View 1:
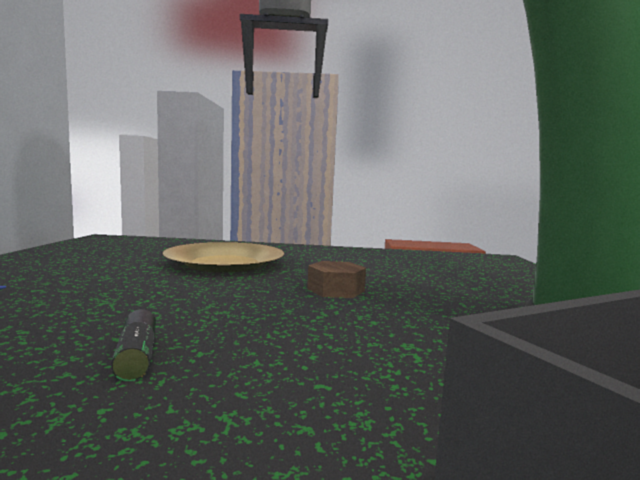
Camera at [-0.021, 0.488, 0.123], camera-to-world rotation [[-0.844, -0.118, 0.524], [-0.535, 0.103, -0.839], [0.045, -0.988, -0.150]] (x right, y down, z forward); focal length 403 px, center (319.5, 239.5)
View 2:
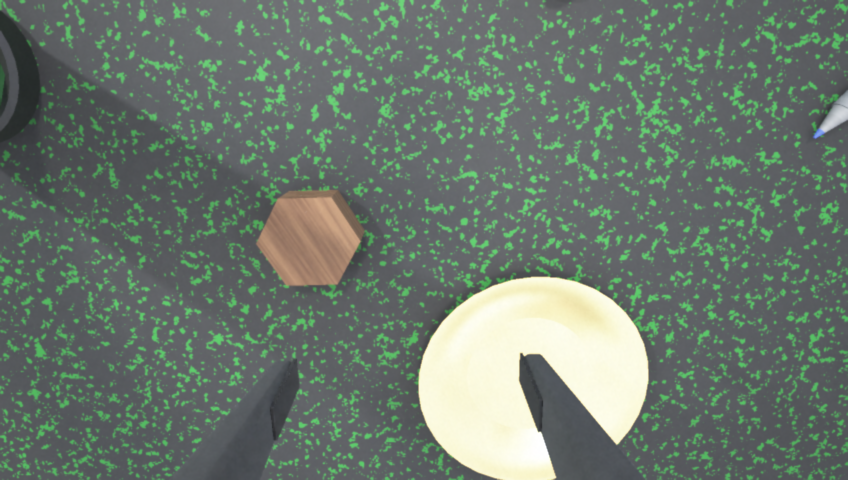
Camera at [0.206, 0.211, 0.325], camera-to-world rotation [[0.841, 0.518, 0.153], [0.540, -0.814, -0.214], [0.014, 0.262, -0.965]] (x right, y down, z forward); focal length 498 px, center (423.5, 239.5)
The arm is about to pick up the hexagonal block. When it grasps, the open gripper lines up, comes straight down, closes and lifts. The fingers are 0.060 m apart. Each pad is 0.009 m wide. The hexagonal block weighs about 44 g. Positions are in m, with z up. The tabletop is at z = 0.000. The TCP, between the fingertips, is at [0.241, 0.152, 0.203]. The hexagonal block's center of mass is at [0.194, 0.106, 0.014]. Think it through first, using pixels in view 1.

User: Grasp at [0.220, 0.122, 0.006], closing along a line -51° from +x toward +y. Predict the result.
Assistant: Open fingertips: [307, 277] and [311, 291]
Their height above the table: 0.006 m
Way in: clear.
The fingers overlap it by 0.021 m from their tips.
They meet a corner or a slope.
That's too steep for friction to hold.
Answer: It slips out as the fingers close.
